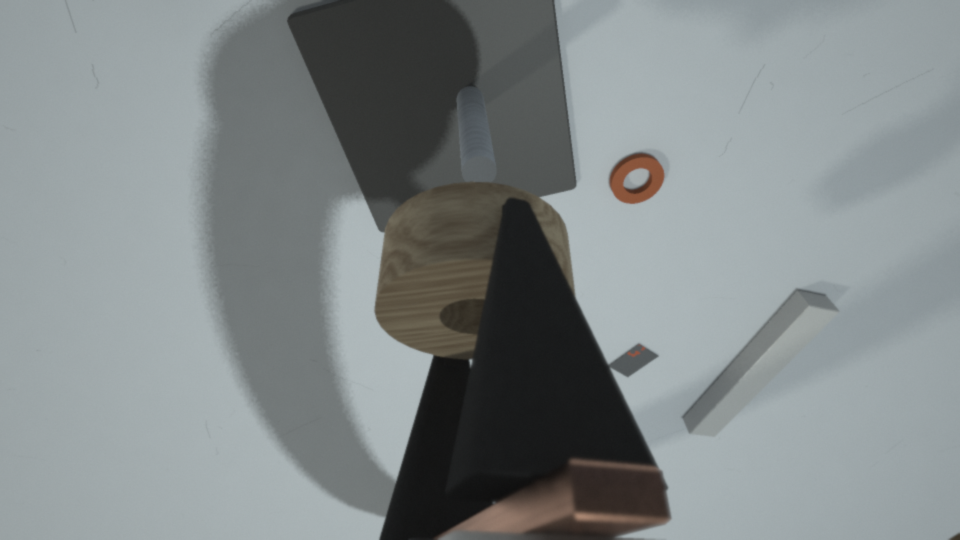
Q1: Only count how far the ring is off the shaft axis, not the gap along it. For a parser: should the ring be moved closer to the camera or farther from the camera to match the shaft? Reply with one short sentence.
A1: It should be moved farther from the camera.
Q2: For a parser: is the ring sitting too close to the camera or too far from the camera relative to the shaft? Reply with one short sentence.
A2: It is too close to the camera.
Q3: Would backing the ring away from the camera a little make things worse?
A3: No
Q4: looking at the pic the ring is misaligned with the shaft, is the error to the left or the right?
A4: to the left
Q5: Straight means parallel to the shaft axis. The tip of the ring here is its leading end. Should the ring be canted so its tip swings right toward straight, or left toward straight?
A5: Left
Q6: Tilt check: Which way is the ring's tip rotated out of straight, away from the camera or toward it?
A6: The tip is rotated 15.6° toward the camera.
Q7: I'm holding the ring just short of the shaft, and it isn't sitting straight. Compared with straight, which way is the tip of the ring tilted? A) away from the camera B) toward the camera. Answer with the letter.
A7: B
